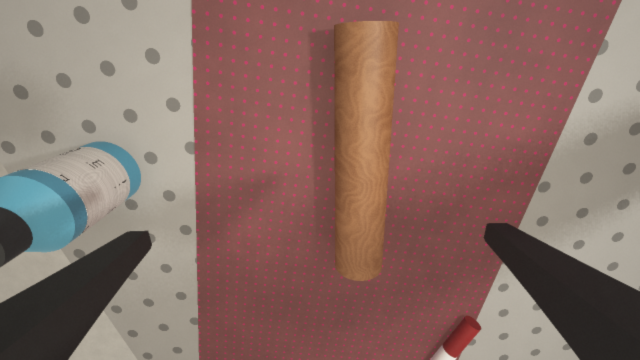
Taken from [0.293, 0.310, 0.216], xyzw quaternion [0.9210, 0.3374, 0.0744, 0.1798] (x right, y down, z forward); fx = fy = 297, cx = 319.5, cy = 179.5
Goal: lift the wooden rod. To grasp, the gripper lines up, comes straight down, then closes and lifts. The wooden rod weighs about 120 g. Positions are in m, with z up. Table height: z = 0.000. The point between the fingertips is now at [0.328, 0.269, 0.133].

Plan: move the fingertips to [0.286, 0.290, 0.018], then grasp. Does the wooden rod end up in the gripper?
No

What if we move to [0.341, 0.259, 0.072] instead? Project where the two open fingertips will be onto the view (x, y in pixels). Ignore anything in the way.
[220, 200] and [425, 196]

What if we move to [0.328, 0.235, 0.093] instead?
[157, 238] and [385, 233]

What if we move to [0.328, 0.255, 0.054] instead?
[206, 178] and [393, 174]

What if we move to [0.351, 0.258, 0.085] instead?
[229, 224] and [446, 219]
